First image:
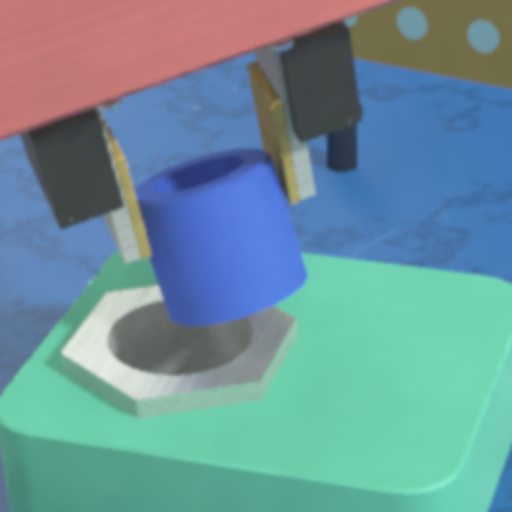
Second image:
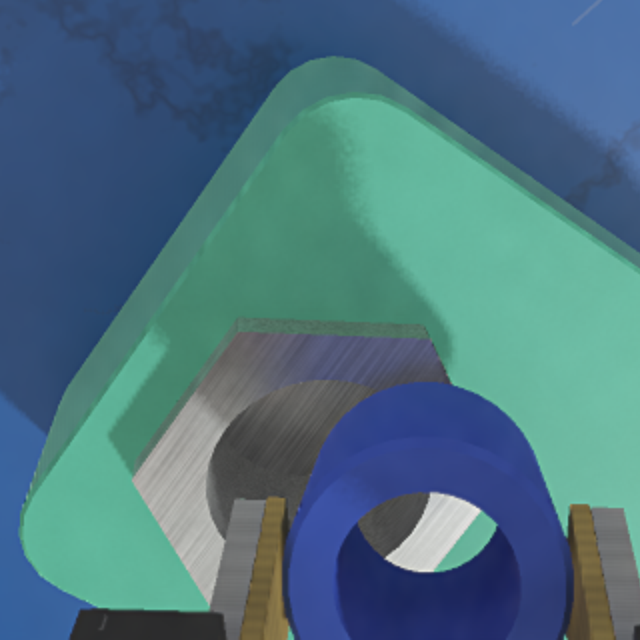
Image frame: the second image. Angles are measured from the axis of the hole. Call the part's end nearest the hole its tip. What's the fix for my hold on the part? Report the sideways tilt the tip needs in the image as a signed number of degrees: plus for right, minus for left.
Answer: -7°
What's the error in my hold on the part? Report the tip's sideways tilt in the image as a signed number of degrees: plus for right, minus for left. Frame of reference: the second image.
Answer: 7°
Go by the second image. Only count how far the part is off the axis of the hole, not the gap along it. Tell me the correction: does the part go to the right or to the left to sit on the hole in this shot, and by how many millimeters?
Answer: To the left, 13.5 millimeters
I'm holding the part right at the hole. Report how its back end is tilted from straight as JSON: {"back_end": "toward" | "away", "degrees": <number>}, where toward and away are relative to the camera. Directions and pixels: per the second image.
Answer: {"back_end": "toward", "degrees": 17}
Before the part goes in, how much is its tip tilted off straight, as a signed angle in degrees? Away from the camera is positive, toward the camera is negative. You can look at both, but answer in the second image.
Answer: +17°
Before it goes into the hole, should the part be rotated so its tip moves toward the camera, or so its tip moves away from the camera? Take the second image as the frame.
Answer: It should be rotated so its tip moves toward the camera.
